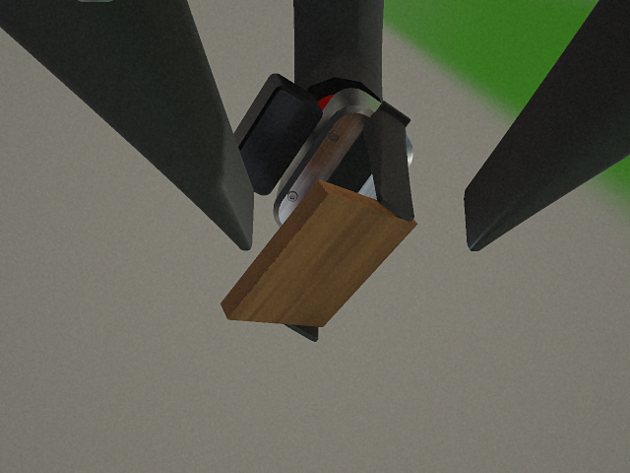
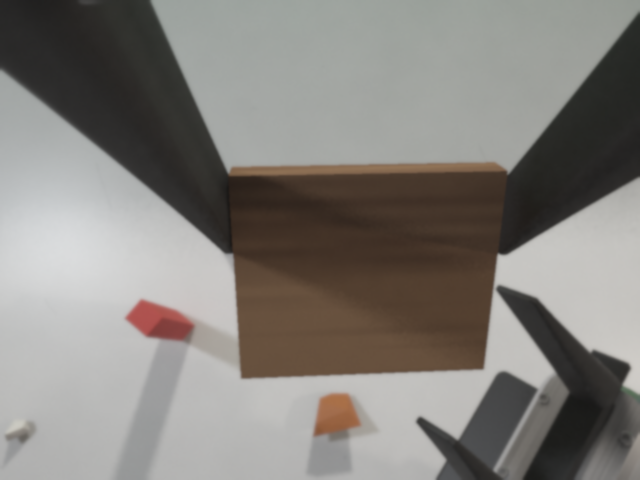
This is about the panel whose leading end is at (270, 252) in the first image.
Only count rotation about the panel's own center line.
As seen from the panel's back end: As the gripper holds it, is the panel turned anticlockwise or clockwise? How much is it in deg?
4° anticlockwise

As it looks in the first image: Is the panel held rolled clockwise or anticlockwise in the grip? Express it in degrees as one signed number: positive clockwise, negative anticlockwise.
4

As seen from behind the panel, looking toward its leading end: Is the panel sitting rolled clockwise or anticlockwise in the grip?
Anticlockwise

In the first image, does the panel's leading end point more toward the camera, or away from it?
Toward

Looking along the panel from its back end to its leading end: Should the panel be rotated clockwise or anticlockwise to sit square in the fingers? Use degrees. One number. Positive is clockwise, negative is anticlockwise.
4
